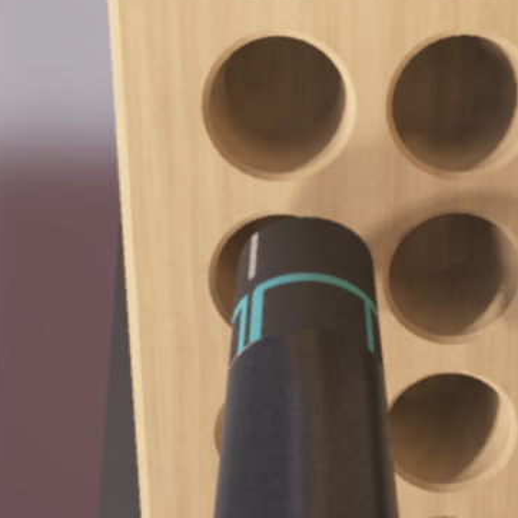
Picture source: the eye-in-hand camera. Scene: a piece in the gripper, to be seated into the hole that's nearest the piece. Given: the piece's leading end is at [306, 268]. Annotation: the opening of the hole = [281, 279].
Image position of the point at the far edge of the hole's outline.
[280, 340]
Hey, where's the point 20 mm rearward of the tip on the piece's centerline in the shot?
[306, 366]
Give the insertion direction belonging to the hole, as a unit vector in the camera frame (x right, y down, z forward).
[-0.01, -0.25, 0.97]
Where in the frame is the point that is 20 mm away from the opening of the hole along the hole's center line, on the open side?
[278, 332]
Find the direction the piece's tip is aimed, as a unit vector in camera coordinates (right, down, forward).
[-0.01, -0.57, 0.82]
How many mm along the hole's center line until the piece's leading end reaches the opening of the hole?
6.7 mm
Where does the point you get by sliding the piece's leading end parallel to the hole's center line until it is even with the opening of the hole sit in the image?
[305, 253]
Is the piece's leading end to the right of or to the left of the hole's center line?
right
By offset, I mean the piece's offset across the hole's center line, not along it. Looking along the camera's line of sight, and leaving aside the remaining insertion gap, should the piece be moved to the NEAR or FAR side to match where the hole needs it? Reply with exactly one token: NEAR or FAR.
FAR
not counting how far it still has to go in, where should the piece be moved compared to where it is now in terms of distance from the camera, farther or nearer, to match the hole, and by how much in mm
farther, 4.7 mm
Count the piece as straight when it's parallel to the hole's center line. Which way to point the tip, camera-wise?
Away from the camera.
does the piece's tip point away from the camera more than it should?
no
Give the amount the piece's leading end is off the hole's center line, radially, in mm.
6.1
